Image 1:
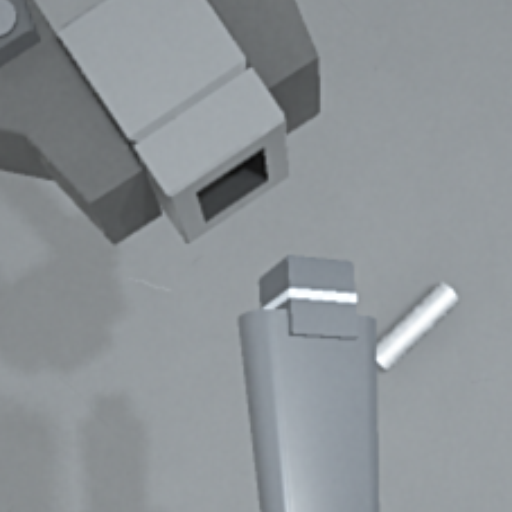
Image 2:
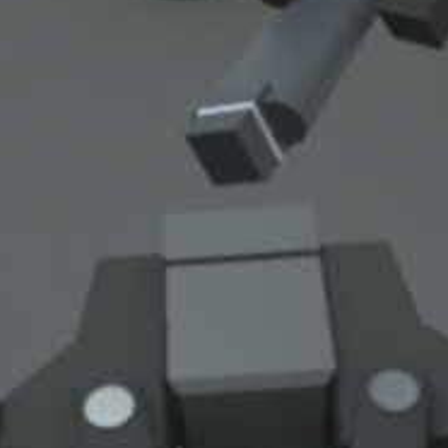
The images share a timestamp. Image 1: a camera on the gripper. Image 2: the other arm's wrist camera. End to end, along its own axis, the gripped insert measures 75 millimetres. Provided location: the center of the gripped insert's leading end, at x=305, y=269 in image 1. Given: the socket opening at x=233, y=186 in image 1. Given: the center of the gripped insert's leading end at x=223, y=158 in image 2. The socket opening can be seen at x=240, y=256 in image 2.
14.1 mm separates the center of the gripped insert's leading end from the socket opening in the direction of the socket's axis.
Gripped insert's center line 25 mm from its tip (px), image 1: x=318, y=476
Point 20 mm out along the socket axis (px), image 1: x=324, y=320
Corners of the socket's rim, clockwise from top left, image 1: x=195, y=192, x=264, y=146, x=268, y=180, x=205, y=223
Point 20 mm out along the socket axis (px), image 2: x=231, y=141
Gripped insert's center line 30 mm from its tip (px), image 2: x=322, y=22
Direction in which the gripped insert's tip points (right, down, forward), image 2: [-0.46, 0.70, -0.55]
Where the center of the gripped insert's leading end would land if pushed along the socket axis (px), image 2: x=230, y=242
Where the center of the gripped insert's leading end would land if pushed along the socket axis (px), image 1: x=239, y=172
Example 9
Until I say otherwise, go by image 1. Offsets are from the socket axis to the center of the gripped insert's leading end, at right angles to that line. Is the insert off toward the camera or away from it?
toward
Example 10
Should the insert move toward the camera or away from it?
away
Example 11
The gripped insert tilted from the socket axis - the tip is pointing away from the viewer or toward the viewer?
Away
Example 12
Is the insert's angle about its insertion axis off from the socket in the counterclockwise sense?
No.
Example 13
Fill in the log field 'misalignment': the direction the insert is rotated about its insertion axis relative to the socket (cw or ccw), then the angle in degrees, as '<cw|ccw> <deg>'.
cw 26.9
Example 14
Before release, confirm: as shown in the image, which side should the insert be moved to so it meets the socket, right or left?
Left
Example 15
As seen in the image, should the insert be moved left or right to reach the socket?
Left
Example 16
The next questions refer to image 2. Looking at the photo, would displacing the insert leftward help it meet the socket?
No
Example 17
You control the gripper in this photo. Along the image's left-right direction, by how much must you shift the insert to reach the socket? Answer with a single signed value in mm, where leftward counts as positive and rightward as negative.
-1.1 mm
